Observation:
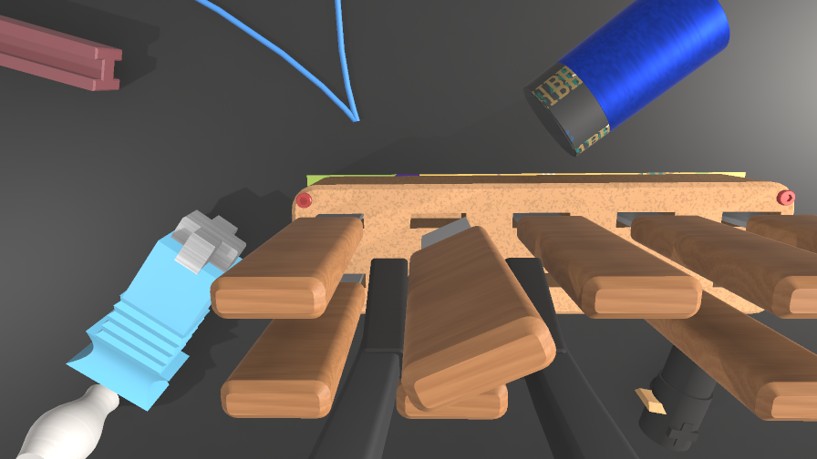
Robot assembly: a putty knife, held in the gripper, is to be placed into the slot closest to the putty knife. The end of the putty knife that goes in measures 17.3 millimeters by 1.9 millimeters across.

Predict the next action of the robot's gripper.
Twist the putty knife 24° clockwise, as seen from its back end. Move the putty knife 2.0 mm left and 1.4 mm toward the top of the picture. Then push it straight in.
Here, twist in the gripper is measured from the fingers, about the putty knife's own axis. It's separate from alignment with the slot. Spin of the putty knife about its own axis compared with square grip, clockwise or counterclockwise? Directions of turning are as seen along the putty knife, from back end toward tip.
Counterclockwise
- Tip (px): (444, 227)
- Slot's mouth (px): (437, 220)
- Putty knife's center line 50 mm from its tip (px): (454, 268)
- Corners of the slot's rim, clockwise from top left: (409, 213), (466, 213), (466, 228), (409, 228)
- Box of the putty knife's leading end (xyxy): [421, 216, 466, 238]
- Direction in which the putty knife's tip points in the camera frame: [0.02, -0.21, 0.98]
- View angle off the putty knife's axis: 12°
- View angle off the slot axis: 11°
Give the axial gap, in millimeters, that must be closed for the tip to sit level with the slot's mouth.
Unclear from nearly end-on: about 0 to 12 mm. A look from the side would settle it.
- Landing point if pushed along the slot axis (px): (443, 224)
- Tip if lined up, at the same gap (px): (438, 223)
